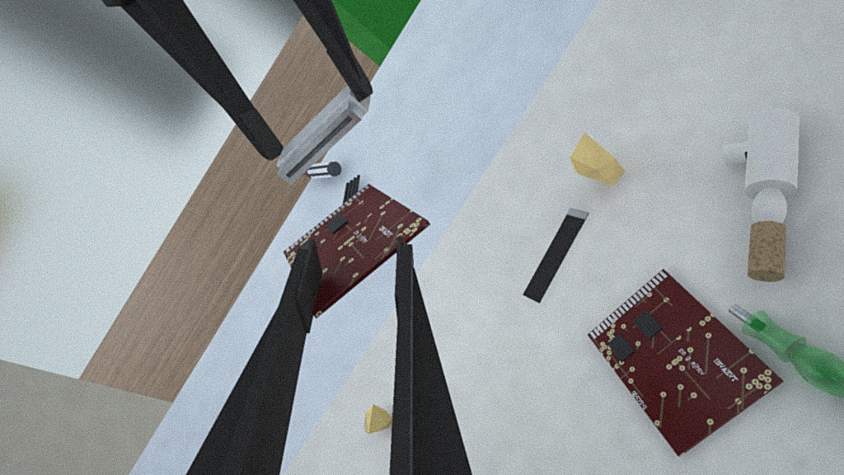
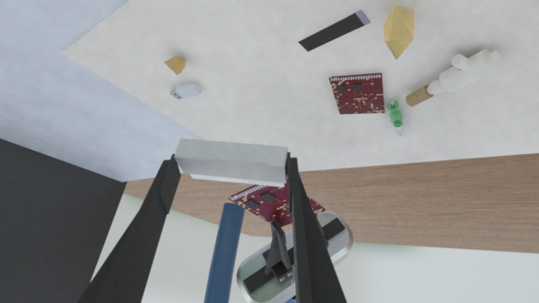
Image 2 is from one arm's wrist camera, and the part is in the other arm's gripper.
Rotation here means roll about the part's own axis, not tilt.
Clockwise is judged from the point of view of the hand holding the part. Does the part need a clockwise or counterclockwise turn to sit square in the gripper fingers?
Clockwise
